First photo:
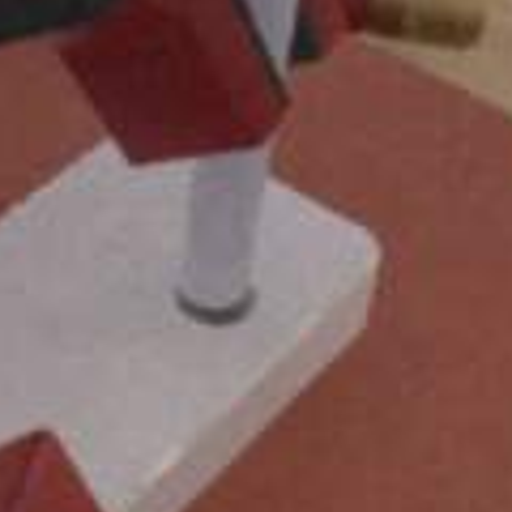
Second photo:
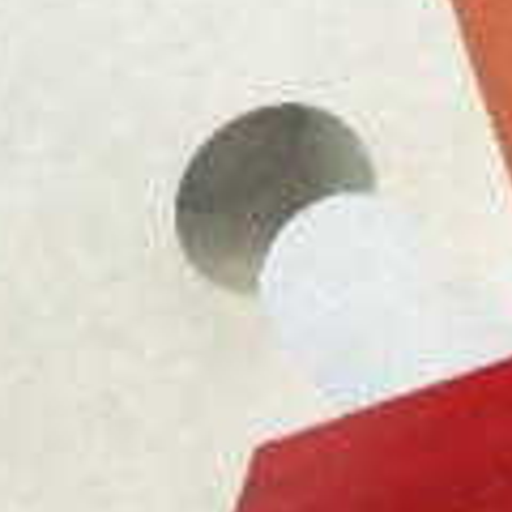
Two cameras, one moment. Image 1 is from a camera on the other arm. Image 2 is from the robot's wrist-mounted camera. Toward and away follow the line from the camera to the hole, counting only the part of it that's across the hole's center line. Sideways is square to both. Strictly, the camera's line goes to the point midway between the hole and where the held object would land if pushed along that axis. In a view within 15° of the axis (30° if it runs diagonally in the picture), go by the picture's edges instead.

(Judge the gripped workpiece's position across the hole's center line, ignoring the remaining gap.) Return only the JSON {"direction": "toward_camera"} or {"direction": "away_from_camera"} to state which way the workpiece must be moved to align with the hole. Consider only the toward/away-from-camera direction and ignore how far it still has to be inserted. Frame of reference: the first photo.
{"direction": "away_from_camera"}
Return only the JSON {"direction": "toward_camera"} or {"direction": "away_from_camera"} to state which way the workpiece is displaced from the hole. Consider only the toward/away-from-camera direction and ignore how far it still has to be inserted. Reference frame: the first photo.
{"direction": "toward_camera"}
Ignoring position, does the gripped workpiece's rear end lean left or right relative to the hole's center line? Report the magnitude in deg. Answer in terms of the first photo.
right, 1.3°
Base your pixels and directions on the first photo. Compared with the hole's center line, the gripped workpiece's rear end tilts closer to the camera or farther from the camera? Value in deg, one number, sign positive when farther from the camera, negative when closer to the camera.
-0.5
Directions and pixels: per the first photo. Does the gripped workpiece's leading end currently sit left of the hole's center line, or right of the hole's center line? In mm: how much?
left, 1 mm
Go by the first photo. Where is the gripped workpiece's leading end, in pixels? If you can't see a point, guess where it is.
[212, 284]
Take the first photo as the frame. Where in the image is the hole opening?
[215, 295]
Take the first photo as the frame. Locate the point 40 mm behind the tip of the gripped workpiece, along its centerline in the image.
[250, 35]
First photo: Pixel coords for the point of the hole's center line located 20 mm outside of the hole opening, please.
[229, 183]
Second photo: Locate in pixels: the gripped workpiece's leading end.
[342, 273]
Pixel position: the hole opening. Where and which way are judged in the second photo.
[277, 201]
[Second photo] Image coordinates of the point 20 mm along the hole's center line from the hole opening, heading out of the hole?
[413, 372]
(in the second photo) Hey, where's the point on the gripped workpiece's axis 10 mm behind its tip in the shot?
[416, 356]
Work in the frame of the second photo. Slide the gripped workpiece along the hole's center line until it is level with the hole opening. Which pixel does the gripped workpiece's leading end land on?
[311, 234]
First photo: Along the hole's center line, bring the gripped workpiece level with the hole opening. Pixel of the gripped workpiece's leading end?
[209, 310]
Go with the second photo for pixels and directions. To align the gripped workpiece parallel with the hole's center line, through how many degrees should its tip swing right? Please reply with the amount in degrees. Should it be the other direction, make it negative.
1.4
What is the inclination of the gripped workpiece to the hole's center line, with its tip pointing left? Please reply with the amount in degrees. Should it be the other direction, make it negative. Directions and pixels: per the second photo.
1.4
